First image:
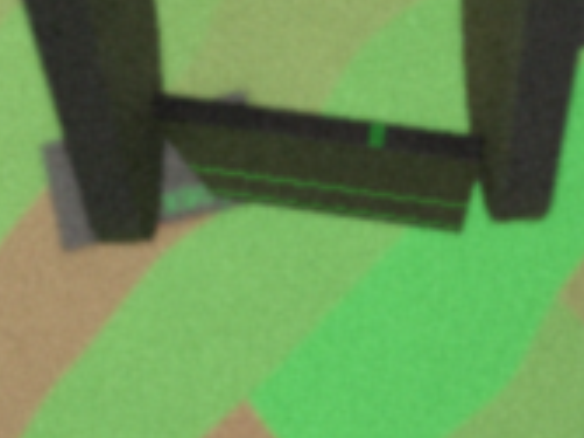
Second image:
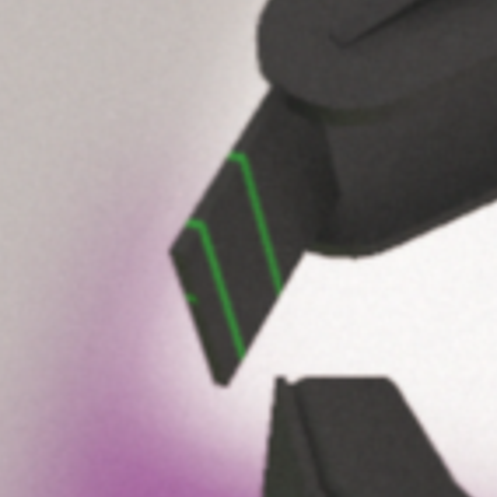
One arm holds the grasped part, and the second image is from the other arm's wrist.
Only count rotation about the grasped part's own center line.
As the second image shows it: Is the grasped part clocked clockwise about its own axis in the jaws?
No
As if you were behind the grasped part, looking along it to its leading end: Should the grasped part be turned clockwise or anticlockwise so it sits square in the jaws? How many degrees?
Anticlockwise, 12°
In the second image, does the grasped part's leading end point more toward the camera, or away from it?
Toward
